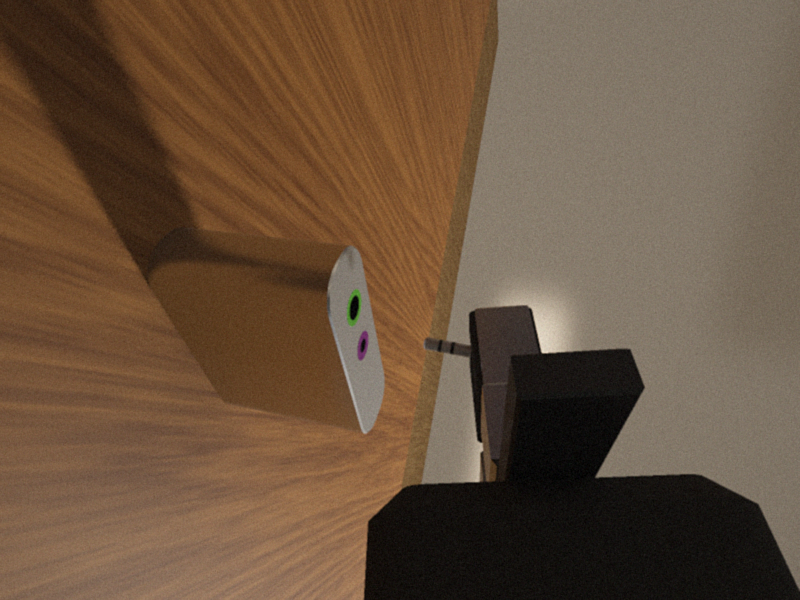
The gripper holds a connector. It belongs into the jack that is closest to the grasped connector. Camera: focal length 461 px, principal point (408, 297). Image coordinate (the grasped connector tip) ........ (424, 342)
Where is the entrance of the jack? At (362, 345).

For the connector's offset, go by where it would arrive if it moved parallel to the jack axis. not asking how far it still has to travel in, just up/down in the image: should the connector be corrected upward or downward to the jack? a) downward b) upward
a

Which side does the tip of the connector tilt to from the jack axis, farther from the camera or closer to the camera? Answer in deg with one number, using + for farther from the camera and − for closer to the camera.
-3

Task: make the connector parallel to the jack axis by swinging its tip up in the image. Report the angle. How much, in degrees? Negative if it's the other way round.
-2

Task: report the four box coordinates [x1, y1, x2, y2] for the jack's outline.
[360, 338, 365, 352]

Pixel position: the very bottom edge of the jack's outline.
(361, 352)

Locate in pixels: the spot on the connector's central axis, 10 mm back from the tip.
(459, 349)

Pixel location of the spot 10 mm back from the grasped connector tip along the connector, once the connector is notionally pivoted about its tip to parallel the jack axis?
(459, 348)

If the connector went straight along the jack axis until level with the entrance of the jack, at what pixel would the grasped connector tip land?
(365, 333)

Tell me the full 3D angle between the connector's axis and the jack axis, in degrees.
3 deg
